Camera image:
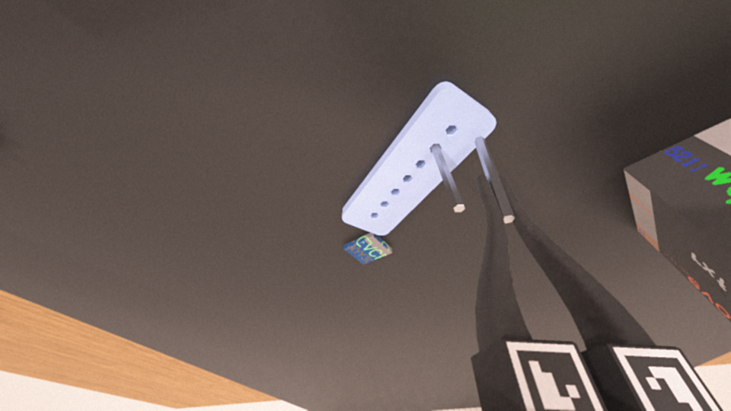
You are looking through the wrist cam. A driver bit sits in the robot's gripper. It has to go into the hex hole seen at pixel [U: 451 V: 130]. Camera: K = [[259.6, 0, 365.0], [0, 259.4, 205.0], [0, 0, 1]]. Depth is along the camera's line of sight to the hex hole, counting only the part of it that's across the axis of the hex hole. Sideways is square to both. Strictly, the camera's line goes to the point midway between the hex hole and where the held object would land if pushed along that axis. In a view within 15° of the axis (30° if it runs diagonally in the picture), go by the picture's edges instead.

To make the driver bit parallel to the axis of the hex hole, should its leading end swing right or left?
Left
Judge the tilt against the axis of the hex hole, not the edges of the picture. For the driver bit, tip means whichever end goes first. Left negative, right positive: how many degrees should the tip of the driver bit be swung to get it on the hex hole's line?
-7.4°
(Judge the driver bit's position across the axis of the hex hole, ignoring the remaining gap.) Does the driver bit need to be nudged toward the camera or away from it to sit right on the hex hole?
Toward it
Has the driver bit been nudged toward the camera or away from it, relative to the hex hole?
Away from it
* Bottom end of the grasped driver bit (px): (479, 139)
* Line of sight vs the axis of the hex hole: 33.4 deg
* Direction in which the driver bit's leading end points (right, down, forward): [0.08, -0.75, 0.65]
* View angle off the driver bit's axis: 38.4 deg
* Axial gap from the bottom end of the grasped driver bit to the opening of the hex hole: 3 mm
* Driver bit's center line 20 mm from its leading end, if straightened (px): (495, 164)
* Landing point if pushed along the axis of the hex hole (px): (477, 136)
